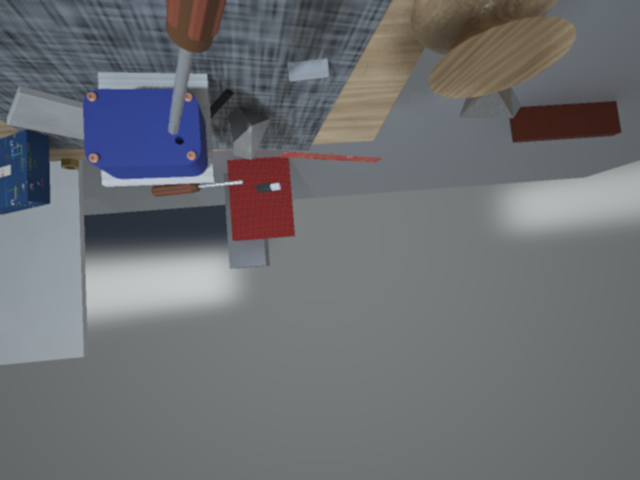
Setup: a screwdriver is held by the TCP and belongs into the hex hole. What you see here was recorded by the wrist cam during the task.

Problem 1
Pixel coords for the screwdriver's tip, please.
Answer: (173, 130)
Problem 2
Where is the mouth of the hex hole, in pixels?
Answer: (179, 140)
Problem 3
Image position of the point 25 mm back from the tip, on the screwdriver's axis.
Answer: (177, 105)
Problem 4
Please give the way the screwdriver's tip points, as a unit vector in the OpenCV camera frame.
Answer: [-0.47, 0.22, 0.85]
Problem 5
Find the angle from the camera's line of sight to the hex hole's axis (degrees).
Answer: 25.0
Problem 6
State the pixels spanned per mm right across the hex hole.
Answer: 1.7
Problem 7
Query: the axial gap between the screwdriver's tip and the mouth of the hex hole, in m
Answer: 0.0215
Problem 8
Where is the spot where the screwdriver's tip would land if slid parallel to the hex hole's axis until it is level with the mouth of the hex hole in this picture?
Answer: (182, 145)
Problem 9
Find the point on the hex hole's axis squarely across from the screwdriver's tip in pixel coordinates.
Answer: (169, 125)
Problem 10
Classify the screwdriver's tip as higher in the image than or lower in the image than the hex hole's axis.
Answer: lower
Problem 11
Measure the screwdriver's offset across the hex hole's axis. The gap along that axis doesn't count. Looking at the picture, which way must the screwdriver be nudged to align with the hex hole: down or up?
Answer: Up
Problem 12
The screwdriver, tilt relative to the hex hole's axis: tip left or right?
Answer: left
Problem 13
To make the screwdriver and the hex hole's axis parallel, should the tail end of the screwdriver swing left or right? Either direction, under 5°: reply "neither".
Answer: left
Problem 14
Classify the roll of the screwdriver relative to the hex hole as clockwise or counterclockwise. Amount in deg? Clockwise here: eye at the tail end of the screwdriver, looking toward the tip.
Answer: Hard to tell from this view: somewhere between 10.0° clockwise and 18.0° counterclockwise. A closer look or another angle would help.
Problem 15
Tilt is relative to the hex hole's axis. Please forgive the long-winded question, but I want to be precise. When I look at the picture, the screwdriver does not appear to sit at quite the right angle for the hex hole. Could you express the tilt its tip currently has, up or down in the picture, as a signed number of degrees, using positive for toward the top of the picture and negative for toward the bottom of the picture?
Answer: -8.2°
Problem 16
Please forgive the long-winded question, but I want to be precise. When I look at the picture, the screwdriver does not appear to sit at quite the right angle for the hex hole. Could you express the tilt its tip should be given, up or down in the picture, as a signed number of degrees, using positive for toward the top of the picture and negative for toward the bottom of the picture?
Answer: +8.2°
